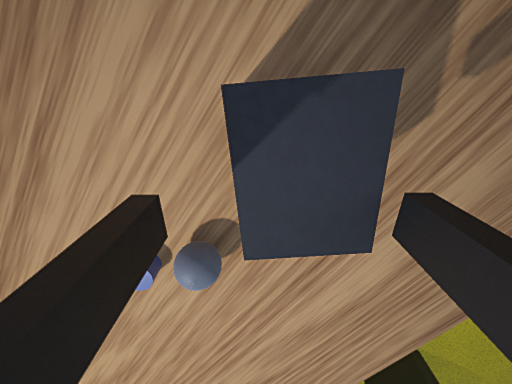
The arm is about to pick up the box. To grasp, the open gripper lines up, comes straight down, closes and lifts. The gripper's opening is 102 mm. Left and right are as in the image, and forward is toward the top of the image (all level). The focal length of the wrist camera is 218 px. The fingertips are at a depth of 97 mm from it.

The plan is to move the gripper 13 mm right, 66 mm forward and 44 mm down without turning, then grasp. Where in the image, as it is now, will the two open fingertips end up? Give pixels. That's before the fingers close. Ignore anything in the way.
[201, 55] and [405, 53]

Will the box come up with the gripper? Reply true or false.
false

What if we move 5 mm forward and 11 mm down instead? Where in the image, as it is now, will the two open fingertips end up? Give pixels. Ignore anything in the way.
[171, 193] and [384, 192]

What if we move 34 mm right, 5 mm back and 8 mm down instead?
[243, 213] and [453, 212]

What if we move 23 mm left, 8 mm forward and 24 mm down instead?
[136, 178] and [329, 176]

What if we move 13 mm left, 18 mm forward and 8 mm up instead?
[114, 185] and [385, 183]
